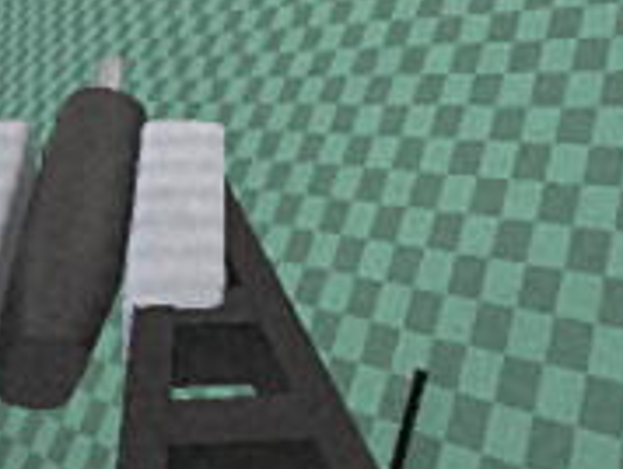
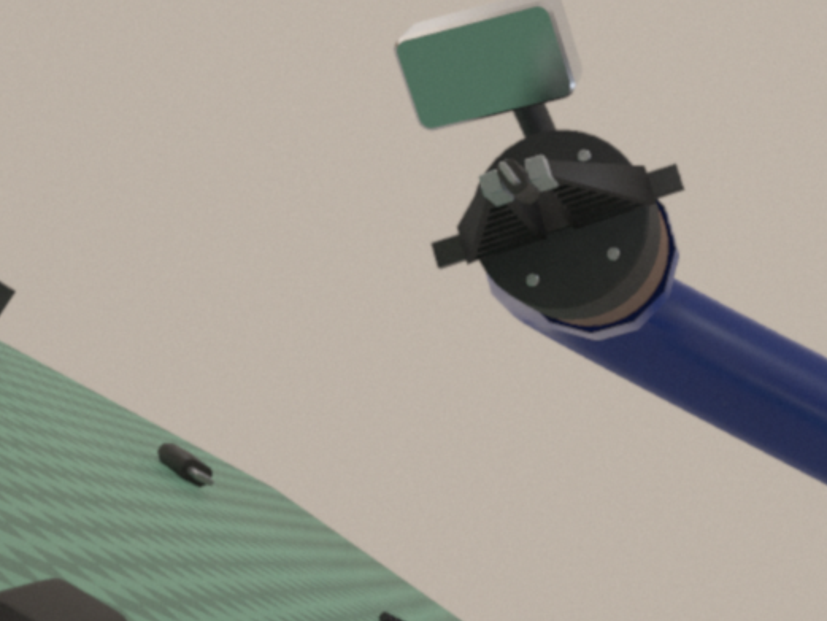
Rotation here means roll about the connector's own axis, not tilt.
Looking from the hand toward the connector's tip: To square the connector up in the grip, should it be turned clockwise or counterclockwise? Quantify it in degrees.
Counterclockwise, 18°

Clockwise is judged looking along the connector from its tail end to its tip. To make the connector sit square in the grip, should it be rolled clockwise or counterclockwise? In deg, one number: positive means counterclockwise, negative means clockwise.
+18

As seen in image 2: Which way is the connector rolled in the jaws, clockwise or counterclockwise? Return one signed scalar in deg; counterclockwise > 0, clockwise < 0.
+18
